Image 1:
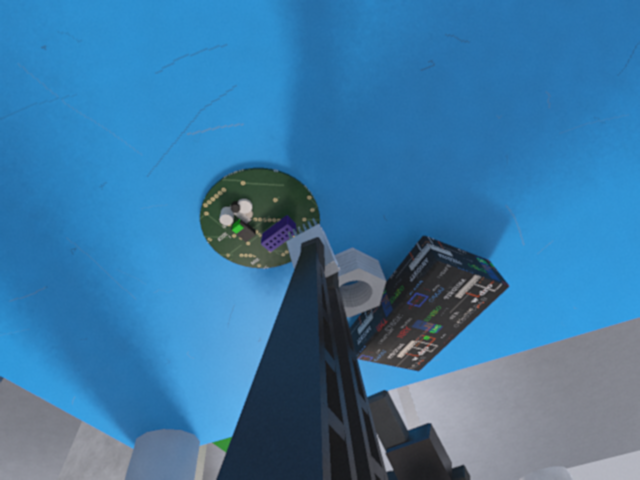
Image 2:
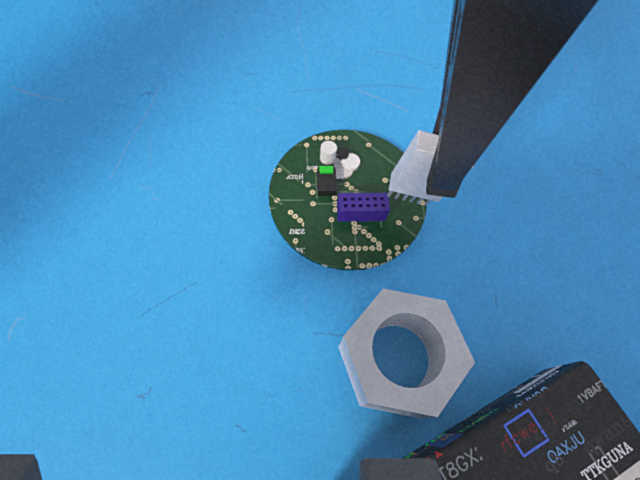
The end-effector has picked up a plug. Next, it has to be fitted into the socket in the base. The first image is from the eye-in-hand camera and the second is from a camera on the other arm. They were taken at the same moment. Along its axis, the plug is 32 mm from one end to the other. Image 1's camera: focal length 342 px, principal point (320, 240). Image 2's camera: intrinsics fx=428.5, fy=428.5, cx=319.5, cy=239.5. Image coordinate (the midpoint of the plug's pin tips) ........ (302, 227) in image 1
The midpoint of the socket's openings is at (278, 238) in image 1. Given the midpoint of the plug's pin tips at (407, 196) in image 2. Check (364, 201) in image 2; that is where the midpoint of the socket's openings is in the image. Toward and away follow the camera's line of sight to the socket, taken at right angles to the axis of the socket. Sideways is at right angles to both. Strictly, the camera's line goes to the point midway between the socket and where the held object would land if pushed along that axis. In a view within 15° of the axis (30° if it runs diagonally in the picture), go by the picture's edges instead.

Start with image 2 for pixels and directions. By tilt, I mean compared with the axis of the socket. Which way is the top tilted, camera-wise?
Toward the camera.

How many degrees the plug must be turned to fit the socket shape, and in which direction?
13° counterclockwise

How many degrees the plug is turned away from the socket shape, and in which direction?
13° clockwise

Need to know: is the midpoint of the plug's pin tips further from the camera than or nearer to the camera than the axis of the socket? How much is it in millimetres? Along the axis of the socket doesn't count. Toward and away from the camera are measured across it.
5.2 mm further

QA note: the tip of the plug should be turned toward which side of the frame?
Right

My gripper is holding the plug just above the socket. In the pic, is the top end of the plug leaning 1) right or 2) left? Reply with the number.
1

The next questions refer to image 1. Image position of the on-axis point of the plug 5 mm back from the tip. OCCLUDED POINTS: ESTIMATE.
(304, 234)

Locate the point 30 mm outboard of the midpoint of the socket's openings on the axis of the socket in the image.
(280, 282)

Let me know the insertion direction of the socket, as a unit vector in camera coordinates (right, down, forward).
[-0.12, -0.60, 0.79]

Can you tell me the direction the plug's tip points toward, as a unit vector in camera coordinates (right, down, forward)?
[-0.24, -0.60, 0.76]

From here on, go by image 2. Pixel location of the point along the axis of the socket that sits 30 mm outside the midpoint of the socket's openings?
(379, 149)

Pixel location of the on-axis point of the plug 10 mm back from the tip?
(418, 183)

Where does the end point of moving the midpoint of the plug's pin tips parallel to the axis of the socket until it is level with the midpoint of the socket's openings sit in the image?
(404, 202)

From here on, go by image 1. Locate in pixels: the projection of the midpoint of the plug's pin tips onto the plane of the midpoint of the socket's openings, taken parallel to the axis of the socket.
(301, 222)

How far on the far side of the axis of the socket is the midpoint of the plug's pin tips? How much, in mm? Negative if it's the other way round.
-8.0

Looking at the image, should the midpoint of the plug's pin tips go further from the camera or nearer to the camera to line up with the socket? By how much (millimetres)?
8.0 mm further
